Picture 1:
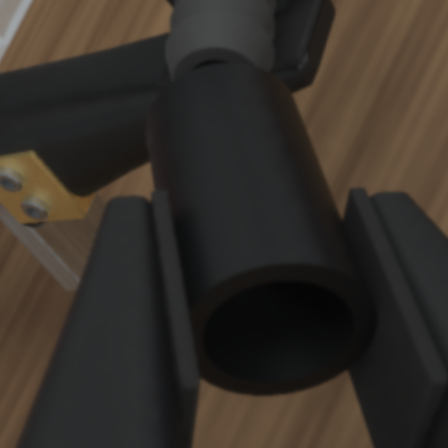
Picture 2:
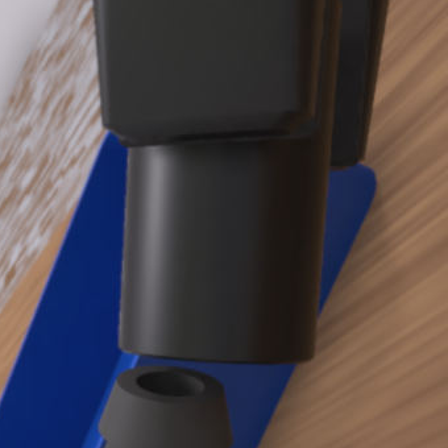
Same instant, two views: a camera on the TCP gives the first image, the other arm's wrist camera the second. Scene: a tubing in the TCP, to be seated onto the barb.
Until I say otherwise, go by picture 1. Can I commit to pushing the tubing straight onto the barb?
Not yet. Swing the tubing's rear end 12° to the left and 6° away from the viewer, pivoting on its leading end. Move the tubing 1.0 mm to the left and 3.6 mm toward the viewer. Then slide it straight on.

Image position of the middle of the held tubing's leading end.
(220, 124)

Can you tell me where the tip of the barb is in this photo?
(216, 81)

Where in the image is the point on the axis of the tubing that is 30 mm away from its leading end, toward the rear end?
(275, 325)

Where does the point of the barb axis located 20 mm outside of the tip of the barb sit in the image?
(203, 208)

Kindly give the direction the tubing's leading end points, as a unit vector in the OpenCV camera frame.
[-0.01, -0.56, 0.83]

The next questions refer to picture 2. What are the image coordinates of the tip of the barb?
(169, 383)

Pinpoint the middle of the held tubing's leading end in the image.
(213, 354)

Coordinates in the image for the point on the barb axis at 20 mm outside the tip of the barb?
(190, 175)

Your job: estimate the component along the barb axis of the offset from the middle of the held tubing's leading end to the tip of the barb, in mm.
3.5 mm

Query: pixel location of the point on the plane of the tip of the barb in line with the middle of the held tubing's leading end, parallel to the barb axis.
(209, 387)

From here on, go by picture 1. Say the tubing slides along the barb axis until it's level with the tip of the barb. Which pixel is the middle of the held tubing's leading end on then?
(222, 104)

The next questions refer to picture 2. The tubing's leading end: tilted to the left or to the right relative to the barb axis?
Right
